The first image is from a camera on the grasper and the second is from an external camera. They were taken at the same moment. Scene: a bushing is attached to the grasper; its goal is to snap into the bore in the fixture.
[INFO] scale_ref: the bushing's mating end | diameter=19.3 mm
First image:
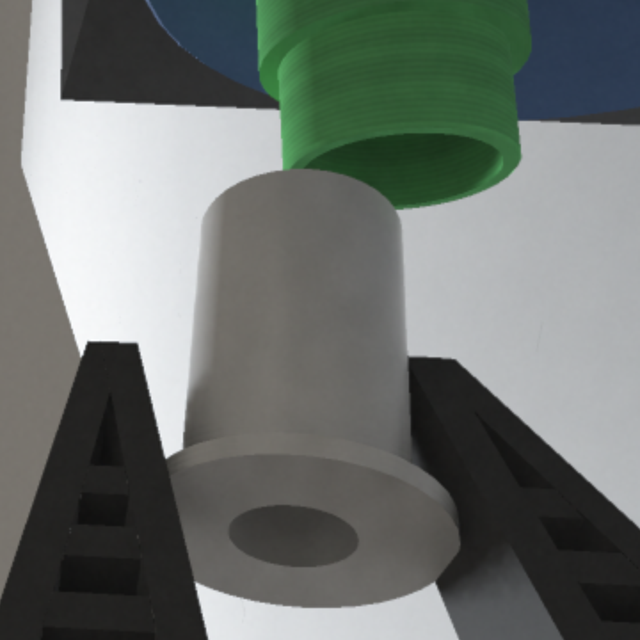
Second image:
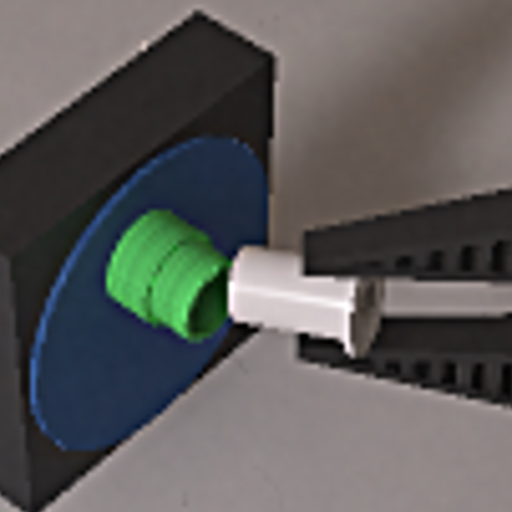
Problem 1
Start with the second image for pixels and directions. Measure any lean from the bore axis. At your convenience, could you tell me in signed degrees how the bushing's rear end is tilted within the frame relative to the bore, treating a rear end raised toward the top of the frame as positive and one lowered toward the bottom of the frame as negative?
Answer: +21°
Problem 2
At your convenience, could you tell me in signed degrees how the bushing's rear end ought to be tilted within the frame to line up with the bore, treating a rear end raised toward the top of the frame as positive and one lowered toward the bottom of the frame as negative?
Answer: -21°
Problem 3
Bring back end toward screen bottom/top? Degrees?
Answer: Toward screen bottom, 21°
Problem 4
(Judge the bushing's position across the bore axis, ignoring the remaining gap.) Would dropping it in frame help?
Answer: Yes
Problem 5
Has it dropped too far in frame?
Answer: No
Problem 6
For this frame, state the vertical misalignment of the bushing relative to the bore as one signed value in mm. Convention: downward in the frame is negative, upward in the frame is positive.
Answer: +8.0 mm
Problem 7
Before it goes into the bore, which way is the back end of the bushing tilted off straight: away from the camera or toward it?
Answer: The back end is tilted 5° away from the camera.
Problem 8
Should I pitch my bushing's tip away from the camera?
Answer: Yes.
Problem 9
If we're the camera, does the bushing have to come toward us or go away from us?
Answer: away from us
